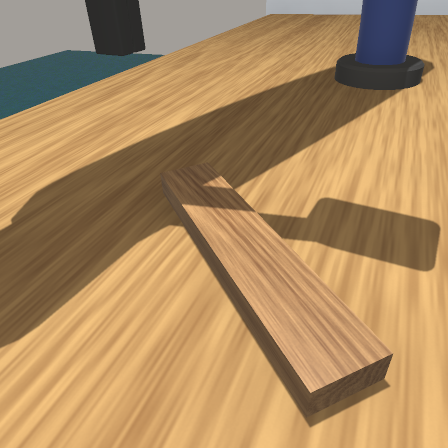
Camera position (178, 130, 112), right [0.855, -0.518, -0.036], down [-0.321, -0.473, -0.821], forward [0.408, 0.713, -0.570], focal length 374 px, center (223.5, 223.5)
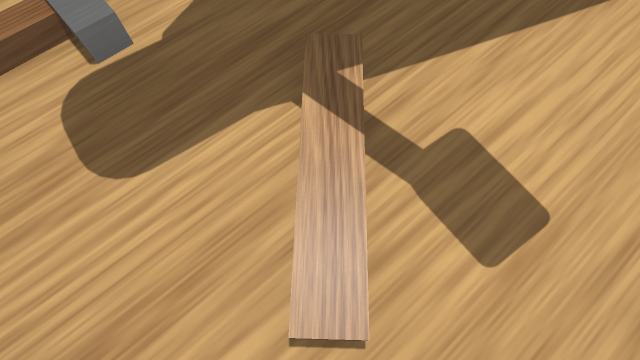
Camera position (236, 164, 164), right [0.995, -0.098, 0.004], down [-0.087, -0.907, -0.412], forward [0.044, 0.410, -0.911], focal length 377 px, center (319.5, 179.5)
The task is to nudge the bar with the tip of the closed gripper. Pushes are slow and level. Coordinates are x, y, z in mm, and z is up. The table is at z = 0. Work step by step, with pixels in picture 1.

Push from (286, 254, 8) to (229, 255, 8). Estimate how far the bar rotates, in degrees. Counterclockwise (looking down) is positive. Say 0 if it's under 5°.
Center of mass: (240, 246)
Path: (288, 208) to (186, 245)
Looking along the push, its line passes 12 mm right of the center of mass.
Pushing on the right turns it counterclockwise.
Answer: 34
